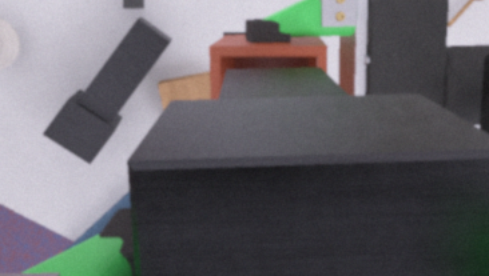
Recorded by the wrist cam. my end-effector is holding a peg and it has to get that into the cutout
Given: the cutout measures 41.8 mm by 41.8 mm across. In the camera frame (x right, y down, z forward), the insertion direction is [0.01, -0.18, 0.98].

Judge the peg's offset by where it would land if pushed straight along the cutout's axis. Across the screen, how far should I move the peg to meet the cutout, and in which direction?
3.0 mm to the left

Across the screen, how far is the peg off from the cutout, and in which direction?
3.0 mm to the right

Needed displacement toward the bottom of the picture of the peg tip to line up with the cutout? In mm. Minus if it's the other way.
0.7

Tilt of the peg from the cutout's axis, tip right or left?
left

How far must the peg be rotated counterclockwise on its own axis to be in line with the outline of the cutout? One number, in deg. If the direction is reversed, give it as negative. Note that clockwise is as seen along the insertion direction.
-0.8
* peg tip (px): [274, 114]
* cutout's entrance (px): [268, 104]
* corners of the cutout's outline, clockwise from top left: [220, 57], [316, 56], [315, 149], [222, 149]
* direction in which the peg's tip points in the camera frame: [-0.05, -0.18, 0.98]
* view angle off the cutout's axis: 11.6°
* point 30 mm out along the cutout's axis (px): [266, 119]

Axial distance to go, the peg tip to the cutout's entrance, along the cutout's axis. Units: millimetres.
Hard to tell when looking along the axis: probably 14 to 38 mm. A look from the side would help.
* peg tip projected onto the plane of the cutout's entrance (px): [275, 102]
